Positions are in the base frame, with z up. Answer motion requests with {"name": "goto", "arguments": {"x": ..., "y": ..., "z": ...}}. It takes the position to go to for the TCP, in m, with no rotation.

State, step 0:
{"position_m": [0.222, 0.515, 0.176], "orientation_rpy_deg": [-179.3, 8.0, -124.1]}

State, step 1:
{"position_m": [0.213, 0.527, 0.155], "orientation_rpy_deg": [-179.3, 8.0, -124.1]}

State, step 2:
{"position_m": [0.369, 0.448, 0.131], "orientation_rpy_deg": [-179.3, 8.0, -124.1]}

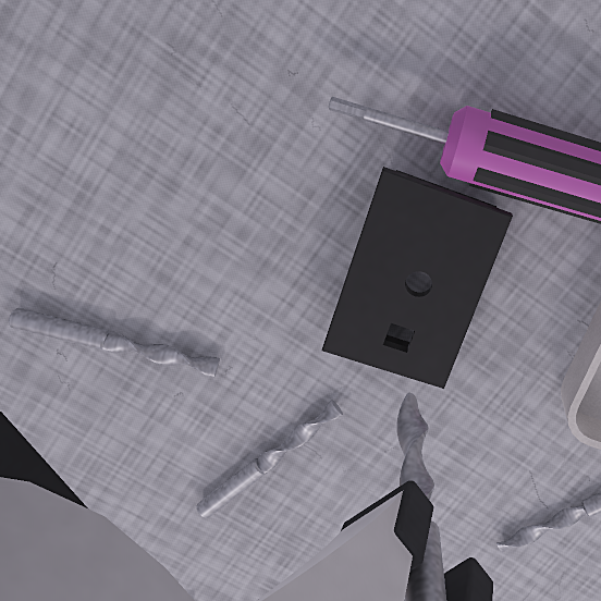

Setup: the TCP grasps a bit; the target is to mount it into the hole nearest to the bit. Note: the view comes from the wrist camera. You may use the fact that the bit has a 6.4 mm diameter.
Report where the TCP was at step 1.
[0.213, 0.527, 0.155]
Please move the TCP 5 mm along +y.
{"name": "goto", "arguments": {"x": 0.369, "y": 0.453, "z": 0.131}}
